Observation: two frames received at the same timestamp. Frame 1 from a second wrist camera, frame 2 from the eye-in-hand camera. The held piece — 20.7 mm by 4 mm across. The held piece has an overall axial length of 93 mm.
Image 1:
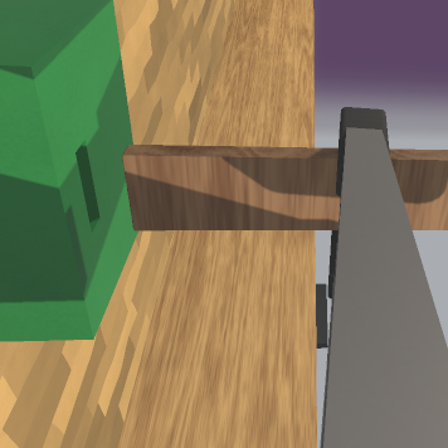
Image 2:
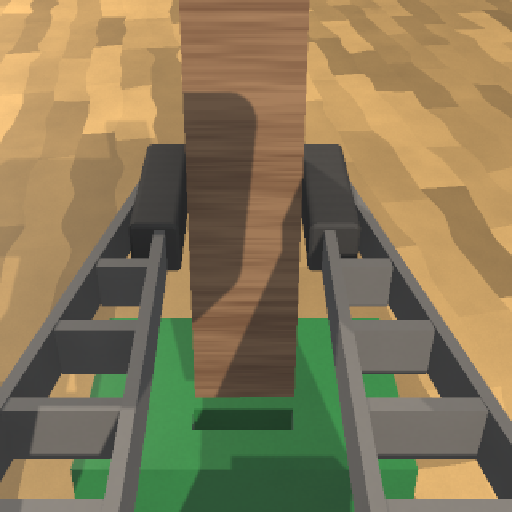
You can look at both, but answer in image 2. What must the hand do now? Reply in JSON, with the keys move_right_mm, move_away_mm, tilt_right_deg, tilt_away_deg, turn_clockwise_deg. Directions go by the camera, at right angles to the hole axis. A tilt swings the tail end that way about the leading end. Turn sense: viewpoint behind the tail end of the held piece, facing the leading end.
{"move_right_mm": -0.4, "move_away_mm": -0.1, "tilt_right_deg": 0, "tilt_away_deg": 0, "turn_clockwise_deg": 0}
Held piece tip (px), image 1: (130, 188)
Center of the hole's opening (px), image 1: (88, 187)
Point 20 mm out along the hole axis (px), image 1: (183, 188)
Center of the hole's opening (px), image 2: (243, 419)
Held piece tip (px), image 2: (244, 389)
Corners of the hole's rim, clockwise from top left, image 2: (193, 408), (292, 408), (294, 430), (191, 430)
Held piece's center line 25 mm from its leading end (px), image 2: (244, 296)
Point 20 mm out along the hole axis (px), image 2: (242, 349)
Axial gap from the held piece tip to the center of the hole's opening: 8.7 mm
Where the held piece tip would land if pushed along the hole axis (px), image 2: (244, 418)
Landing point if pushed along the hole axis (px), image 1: (89, 188)
